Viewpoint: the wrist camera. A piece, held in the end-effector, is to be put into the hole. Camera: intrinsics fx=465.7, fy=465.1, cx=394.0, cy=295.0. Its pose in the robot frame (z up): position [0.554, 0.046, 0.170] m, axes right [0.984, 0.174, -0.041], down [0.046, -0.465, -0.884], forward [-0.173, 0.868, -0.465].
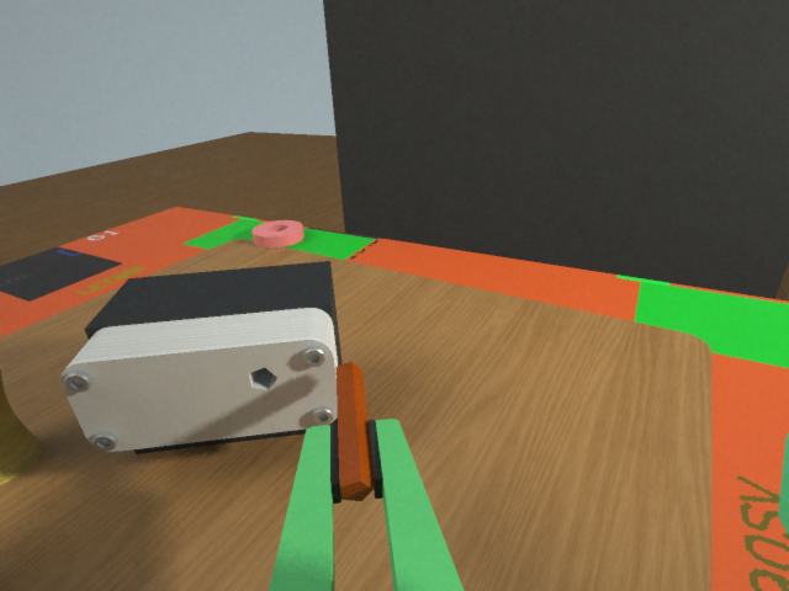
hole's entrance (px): (262, 379)
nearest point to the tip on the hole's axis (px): (260, 389)

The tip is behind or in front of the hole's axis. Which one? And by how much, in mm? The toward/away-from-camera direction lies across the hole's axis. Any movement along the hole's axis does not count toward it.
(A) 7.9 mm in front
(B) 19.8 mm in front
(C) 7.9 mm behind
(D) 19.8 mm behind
A

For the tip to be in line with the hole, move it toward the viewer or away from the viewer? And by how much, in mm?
7.9 mm away

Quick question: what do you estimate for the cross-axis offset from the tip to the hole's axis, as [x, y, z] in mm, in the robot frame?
[-24.5, -7.6, -3.2]

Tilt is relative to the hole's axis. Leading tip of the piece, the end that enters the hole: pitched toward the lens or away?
Toward the lens

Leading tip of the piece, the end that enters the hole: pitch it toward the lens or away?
Away

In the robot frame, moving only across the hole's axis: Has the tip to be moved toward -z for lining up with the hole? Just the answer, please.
yes
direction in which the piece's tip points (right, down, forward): [-0.13, -0.49, 0.86]
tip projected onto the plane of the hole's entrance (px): (347, 361)
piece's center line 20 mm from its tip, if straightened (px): (351, 418)
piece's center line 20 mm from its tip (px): (351, 420)
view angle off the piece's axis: 39°

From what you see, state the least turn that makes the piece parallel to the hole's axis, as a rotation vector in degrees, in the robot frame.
[-2, -1, 0]
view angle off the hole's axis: 38°
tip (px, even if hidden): (348, 371)
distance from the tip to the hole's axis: 25.8 mm
